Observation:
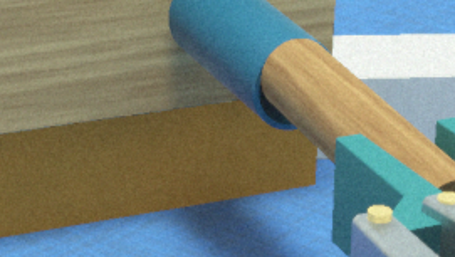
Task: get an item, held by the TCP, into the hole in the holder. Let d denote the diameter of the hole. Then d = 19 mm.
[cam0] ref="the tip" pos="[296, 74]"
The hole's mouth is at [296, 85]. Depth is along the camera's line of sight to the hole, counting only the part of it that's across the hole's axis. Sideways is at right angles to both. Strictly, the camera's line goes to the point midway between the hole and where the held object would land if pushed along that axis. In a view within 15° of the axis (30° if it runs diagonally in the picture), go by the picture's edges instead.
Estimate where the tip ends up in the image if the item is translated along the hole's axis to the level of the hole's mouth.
[295, 73]
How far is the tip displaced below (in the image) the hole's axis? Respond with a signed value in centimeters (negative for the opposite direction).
-0.19
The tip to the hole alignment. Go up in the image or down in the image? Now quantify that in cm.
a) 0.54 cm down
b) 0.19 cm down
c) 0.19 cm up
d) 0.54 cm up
b
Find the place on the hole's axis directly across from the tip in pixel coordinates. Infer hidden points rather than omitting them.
[297, 86]
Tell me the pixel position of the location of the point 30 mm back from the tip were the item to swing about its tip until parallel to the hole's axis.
[358, 126]
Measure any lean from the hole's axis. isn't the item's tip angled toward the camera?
no
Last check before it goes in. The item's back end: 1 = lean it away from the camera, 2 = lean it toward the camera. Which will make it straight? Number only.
1
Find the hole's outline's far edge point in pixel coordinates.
[322, 107]
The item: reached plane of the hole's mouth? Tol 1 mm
Yes
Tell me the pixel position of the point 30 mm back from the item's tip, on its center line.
[352, 126]
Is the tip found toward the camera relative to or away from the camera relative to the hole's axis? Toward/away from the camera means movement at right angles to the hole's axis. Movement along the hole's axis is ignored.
Toward
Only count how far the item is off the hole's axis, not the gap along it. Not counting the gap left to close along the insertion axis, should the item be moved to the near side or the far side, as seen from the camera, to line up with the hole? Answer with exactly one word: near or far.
far
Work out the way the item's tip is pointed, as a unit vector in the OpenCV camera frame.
[-0.45, -0.52, 0.72]
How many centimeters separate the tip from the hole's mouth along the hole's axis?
0.06 cm
